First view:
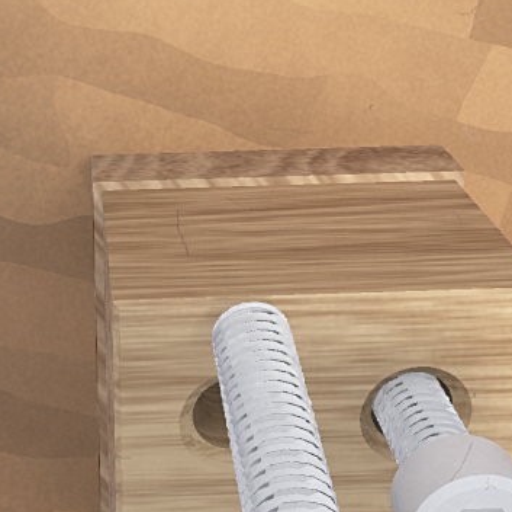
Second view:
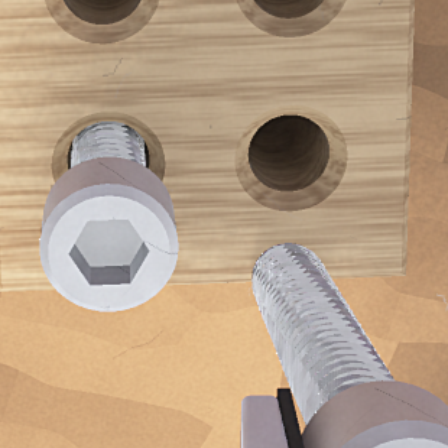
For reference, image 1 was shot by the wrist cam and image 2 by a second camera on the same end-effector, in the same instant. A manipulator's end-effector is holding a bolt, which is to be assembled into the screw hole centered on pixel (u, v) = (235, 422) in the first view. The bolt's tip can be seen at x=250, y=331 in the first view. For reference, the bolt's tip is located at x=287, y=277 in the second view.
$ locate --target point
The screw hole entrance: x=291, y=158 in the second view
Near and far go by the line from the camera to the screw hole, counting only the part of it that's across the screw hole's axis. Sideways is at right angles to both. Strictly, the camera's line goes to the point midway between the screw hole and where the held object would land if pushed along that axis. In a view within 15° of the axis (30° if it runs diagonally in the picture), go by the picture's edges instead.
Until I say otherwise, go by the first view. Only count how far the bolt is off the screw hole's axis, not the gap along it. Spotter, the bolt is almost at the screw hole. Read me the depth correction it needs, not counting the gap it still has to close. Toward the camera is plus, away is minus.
-14.6 mm

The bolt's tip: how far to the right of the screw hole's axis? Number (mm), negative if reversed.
5.0

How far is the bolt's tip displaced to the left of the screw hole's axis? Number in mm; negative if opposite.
-5.0

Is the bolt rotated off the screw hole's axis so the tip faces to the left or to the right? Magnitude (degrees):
3° right

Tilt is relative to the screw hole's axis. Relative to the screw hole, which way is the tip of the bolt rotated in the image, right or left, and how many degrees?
Right, 3 degrees

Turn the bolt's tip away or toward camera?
away

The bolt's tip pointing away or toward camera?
toward

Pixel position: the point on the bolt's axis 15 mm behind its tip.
x=268, y=412

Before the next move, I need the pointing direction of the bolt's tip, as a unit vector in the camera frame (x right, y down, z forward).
[-0.04, -0.56, 0.83]

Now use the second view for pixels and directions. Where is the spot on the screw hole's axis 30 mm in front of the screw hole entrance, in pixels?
x=334, y=262

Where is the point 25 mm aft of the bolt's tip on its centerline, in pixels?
x=320, y=344

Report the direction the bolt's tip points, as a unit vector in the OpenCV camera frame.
[-0.03, -0.07, 1.00]

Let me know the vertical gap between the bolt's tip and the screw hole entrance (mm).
3.5

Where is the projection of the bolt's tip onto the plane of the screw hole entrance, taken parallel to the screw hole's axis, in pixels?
x=283, y=265

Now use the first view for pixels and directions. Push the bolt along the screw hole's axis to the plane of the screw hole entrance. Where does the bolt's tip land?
x=246, y=318

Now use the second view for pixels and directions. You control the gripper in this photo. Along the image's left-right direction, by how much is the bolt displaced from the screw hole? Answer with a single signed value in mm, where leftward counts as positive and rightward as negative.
+5.9 mm

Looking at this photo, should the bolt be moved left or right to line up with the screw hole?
It should be moved right.
